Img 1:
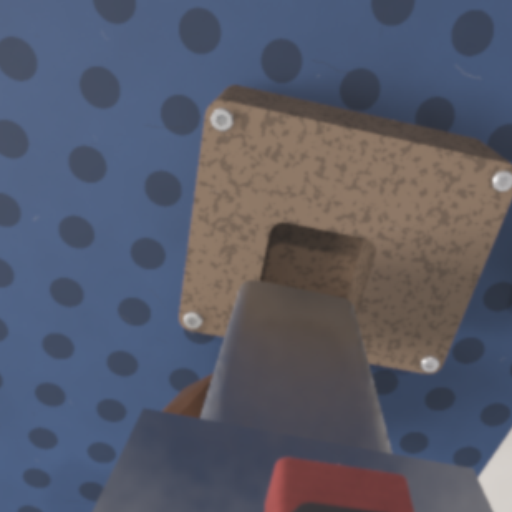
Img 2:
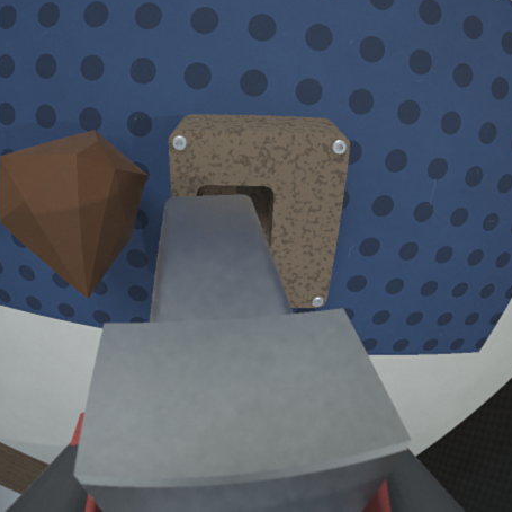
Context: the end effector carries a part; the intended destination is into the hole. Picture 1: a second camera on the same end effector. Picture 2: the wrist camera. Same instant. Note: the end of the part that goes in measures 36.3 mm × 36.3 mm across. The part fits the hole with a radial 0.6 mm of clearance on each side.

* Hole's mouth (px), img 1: [314, 278]
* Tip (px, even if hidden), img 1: [287, 340]
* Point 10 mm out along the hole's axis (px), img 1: [314, 292]
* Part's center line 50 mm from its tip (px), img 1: [283, 438]
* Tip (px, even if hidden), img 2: [209, 233]
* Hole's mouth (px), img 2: [234, 220]
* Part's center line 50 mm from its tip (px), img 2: [217, 309]
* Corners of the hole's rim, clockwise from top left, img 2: [196, 184], [274, 186], [270, 252], [198, 251]
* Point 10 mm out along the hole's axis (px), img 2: [234, 230]
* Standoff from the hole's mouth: 25 mm
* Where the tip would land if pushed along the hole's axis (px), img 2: [213, 207]
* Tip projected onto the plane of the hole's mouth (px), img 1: [289, 300]

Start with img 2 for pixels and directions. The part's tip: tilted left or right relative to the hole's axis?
Left

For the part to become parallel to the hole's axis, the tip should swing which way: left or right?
Right

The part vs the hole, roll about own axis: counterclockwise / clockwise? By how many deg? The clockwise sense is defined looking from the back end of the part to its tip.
0 degrees

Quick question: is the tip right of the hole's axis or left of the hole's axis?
Left

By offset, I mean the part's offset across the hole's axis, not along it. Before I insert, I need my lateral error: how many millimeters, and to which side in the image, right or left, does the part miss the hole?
11 mm, left

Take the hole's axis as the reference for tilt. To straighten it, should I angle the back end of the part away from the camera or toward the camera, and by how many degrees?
Away from the camera, 2 degrees

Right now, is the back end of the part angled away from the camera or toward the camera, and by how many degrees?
Toward the camera, 2 degrees

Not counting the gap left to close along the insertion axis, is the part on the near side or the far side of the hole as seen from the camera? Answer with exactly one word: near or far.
near

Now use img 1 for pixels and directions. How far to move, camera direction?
9 mm toward the camera.

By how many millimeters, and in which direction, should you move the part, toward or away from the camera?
9 mm toward the camera

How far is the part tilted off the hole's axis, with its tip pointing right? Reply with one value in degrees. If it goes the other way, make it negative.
0
